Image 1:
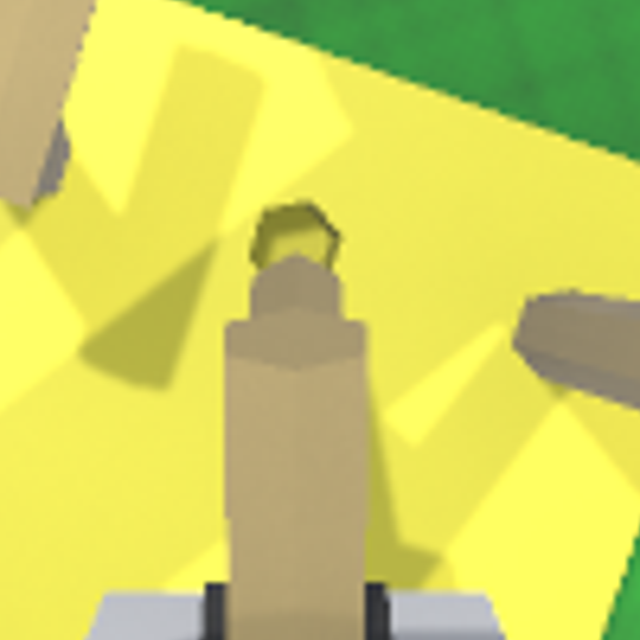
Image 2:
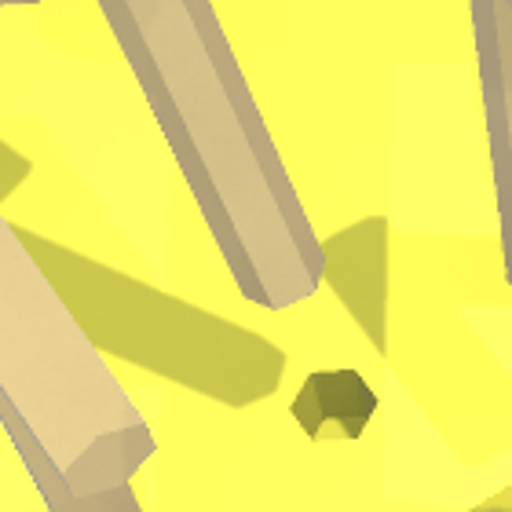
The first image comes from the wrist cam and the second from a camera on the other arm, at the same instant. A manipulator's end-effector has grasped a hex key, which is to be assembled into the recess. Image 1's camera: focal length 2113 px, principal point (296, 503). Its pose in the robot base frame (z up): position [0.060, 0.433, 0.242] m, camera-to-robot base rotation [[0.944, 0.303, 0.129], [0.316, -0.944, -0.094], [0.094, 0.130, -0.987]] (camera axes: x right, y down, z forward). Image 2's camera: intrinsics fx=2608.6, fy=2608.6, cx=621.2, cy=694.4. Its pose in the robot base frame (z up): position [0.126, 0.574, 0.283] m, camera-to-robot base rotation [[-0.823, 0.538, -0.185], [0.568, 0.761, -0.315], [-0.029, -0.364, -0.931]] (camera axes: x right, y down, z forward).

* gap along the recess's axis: 20 mm

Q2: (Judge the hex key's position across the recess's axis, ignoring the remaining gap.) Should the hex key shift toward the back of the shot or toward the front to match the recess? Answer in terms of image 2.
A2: Toward the front

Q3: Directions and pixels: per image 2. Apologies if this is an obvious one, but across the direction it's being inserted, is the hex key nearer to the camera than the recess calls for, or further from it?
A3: further
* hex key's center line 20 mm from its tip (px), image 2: (220, 140)

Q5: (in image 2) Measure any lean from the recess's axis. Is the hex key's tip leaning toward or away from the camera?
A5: It's leaning toward the camera.

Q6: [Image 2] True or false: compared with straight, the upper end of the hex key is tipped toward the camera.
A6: False
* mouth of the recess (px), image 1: (295, 246)
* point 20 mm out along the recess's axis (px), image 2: (309, 317)
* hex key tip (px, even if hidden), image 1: (296, 297)
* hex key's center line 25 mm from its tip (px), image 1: (296, 404)

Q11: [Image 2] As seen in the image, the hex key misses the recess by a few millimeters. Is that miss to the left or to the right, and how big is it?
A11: To the left, 1 mm

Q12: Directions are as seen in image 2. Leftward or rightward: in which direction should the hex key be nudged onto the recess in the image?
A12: Rightward
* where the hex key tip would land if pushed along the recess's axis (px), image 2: (312, 372)
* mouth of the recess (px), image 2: (334, 405)
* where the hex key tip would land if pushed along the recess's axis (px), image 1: (278, 291)
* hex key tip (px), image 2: (286, 281)

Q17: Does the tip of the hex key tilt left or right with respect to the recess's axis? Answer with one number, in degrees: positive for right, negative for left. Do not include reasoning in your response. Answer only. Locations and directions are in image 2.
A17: 7
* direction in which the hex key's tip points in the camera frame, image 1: [0.00, -0.45, 0.89]

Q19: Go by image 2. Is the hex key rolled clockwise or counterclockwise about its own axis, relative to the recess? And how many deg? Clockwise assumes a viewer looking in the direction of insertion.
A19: 19° counterclockwise

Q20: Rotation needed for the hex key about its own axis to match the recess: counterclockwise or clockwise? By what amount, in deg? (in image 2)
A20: 19° clockwise
